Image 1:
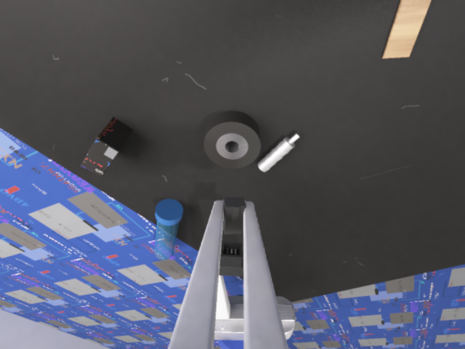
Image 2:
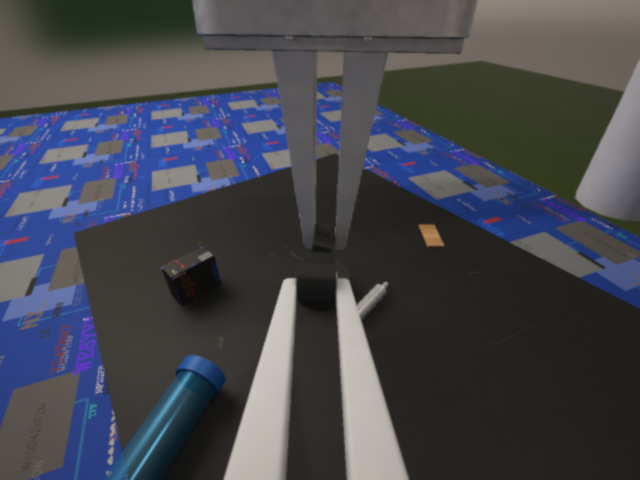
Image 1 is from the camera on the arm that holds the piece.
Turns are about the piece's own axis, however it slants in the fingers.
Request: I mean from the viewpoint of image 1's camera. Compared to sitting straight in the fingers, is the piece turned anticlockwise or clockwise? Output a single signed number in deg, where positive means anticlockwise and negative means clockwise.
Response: 11
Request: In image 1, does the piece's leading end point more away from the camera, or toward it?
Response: Away
